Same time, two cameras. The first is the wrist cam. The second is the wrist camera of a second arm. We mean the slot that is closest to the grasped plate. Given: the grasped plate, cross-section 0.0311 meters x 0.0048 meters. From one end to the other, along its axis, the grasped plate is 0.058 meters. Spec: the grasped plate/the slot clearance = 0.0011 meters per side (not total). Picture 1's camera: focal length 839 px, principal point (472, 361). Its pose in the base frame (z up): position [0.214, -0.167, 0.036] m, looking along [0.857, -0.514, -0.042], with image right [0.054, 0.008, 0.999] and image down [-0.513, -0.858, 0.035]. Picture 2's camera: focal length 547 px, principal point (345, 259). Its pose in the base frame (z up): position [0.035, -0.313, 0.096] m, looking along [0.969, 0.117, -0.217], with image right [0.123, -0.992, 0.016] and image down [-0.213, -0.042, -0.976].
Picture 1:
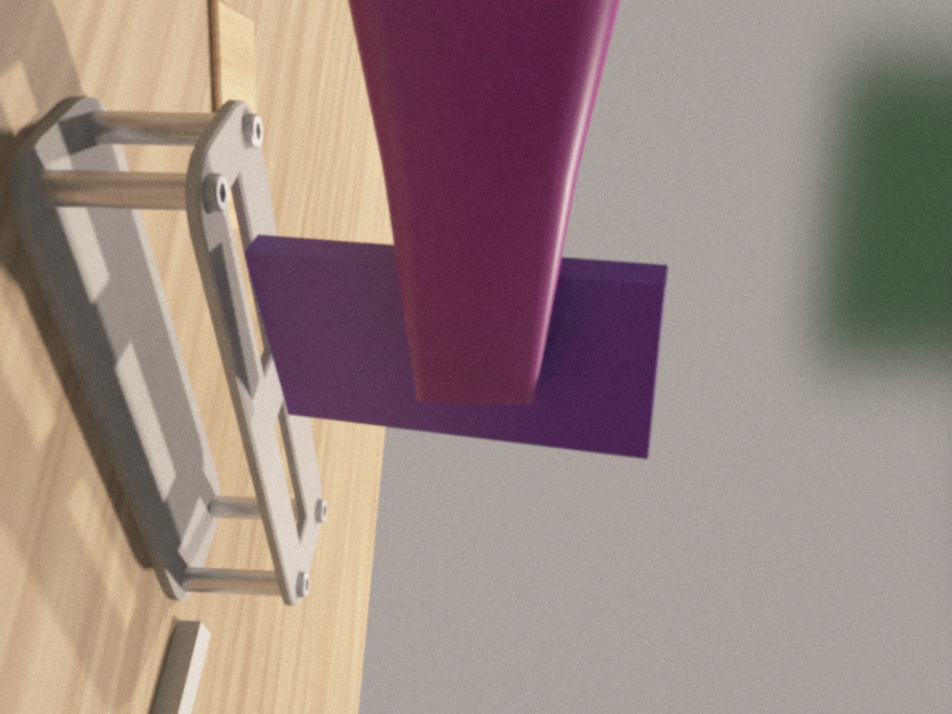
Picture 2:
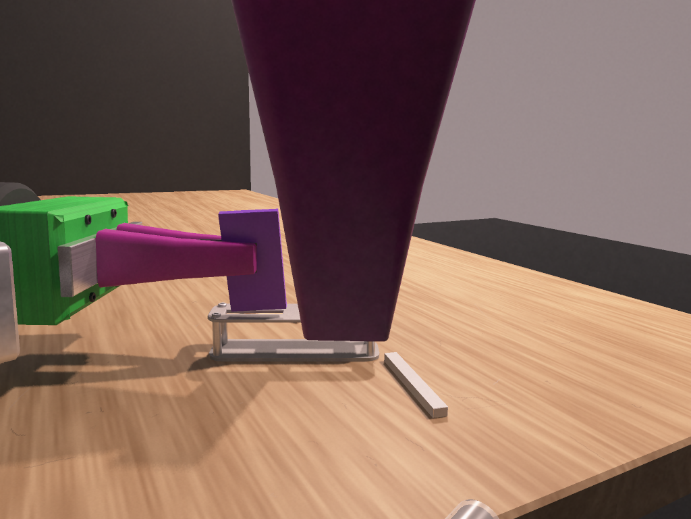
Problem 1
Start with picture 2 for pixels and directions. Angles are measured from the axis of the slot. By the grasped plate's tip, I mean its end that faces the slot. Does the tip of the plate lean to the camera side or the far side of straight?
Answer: It leans to the far side, by 9.6°.
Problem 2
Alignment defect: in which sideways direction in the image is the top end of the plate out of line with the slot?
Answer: Left
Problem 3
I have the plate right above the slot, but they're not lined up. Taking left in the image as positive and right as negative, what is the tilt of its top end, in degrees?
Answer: 4.7°
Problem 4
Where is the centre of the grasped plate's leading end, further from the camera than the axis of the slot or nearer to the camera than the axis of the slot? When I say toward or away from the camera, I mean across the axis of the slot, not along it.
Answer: Nearer
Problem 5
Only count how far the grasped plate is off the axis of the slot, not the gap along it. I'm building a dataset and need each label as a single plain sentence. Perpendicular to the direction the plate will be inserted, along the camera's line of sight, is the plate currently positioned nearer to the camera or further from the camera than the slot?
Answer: It is positioned nearer to the camera.
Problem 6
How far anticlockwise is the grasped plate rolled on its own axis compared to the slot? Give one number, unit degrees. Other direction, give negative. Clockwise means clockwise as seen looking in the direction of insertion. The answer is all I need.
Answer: 0.0
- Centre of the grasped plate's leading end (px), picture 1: (273, 330)
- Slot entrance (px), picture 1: (253, 281)
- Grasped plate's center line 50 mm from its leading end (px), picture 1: (601, 363)
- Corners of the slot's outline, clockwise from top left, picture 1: (240, 174), (274, 349), (264, 376), (226, 197)
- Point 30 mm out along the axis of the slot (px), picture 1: (443, 287)
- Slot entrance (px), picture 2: (254, 311)
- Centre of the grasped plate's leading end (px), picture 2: (259, 308)
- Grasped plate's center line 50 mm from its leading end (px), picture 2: (249, 225)
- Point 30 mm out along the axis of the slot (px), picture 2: (253, 261)
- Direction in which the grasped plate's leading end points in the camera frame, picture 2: [0.04, 0.92, 0.39]
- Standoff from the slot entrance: 4 mm
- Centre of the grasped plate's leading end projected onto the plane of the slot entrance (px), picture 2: (259, 315)
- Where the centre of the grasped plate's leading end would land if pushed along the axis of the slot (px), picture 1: (245, 329)
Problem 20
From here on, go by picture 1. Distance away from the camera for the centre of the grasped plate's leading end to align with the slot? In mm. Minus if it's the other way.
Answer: +3
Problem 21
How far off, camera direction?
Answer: 3 mm too close to the camera.
